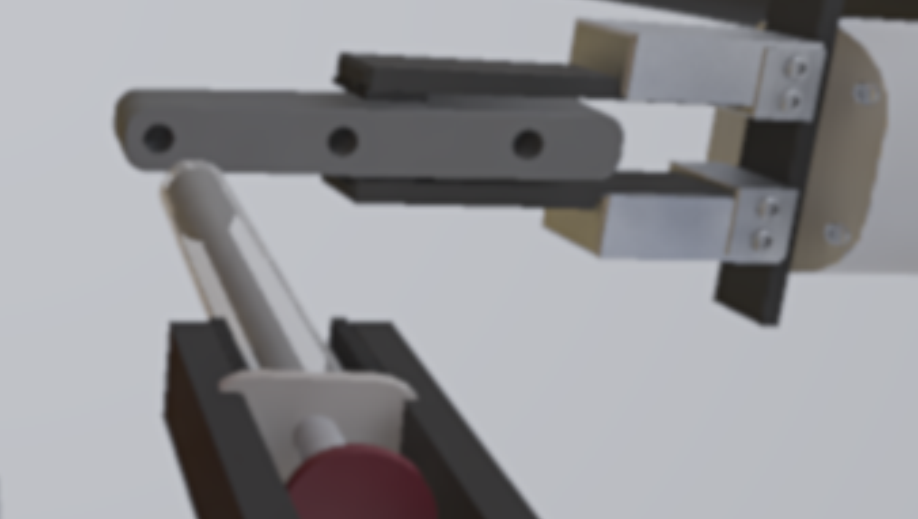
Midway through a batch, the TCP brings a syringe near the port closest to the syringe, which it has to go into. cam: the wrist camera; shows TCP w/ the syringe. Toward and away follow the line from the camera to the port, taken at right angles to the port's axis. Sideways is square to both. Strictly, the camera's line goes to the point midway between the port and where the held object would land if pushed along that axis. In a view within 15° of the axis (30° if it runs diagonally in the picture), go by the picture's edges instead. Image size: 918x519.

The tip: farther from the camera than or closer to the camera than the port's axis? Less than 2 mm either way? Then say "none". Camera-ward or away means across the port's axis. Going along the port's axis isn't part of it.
none
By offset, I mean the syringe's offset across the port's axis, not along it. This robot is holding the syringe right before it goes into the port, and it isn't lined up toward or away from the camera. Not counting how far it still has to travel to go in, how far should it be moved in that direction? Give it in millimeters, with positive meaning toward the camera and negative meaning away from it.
+1.5 mm
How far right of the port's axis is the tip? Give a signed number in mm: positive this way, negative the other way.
0.8
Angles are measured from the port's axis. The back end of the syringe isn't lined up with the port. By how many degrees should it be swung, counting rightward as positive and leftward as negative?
+2°
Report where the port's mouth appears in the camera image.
(158, 138)
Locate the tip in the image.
(182, 171)
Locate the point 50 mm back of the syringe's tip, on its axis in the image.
(238, 282)
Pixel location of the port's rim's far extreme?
(166, 151)
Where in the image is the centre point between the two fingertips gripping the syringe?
(272, 363)
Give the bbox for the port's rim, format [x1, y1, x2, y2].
[143, 123, 174, 154]
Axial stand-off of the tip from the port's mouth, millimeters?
18.8 mm
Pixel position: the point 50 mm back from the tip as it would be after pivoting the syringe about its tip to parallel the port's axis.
(249, 280)
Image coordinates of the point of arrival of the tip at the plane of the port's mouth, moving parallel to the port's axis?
(165, 142)
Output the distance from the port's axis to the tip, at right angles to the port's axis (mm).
1.7 mm
